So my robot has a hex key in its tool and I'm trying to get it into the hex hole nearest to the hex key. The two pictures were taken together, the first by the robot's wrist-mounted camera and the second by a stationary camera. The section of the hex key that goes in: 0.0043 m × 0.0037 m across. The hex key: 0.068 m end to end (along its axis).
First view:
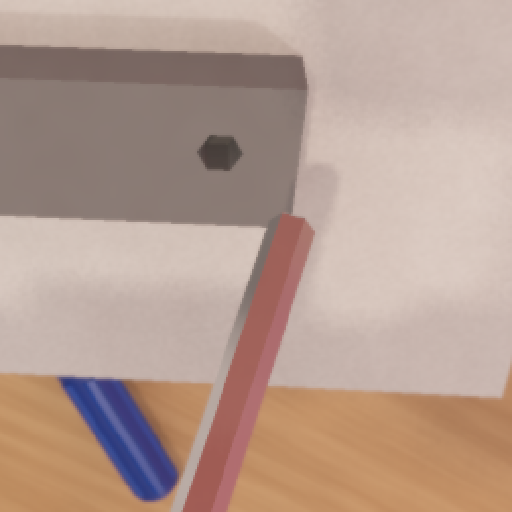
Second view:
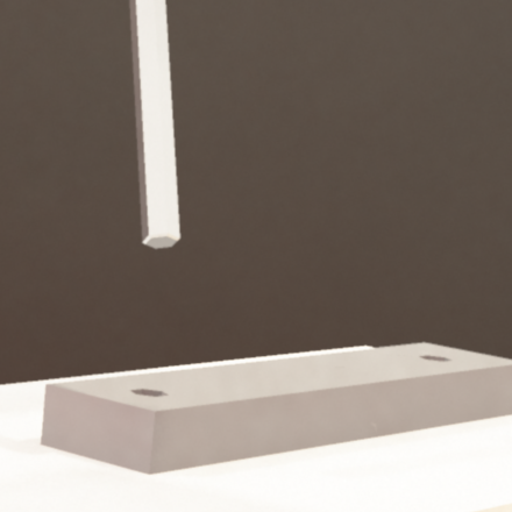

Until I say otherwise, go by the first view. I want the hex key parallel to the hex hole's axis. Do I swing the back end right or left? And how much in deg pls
right, 20°

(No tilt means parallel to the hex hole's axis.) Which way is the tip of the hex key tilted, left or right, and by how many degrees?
Right, 20 degrees
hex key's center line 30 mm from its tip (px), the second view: x=148, y=11
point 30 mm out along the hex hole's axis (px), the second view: x=171, y=140
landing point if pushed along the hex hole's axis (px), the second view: x=146, y=403
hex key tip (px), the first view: x=292, y=223
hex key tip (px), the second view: x=161, y=242

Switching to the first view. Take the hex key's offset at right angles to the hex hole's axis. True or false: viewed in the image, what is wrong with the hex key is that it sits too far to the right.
True

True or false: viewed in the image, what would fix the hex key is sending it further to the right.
False
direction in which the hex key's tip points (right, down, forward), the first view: [0.35, -0.82, 0.46]
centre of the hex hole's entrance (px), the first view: x=220, y=153
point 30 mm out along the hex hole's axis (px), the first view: x=229, y=338

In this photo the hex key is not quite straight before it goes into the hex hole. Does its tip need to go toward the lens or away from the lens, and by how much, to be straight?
Away from the lens, 22°

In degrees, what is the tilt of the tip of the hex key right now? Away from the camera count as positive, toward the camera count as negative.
-22°
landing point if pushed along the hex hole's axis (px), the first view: x=279, y=118
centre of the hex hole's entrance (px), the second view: x=149, y=392

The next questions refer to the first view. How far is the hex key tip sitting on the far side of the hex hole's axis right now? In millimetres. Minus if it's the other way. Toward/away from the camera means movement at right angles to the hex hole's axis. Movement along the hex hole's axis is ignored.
-3.5
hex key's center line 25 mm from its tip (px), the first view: x=211, y=473

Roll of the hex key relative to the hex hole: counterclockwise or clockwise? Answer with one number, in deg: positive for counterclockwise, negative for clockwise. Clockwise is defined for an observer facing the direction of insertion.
0

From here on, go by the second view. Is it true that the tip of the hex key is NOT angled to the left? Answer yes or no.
yes

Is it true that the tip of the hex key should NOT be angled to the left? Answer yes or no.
no
